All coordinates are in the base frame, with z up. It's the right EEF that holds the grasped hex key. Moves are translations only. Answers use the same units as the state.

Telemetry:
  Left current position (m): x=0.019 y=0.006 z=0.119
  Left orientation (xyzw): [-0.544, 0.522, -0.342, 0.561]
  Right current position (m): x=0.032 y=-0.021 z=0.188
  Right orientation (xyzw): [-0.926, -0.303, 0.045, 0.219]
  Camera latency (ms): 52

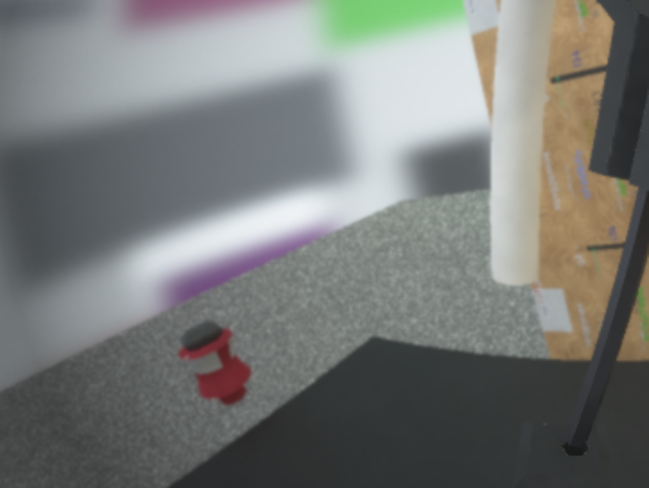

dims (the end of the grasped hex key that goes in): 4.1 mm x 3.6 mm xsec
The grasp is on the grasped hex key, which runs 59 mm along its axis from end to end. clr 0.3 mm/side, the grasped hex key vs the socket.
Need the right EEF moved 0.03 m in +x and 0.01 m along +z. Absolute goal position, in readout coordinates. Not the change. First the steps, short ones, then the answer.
Now at x=0.032 y=-0.021 z=0.188
Move by x=0.030 y=0.000 z=0.010
x: 0.032 + 0.030 = 0.062
y: -0.021 + 0.000 = -0.021
z: 0.188 + 0.010 = 0.198
So: x=0.062 y=-0.021 z=0.198
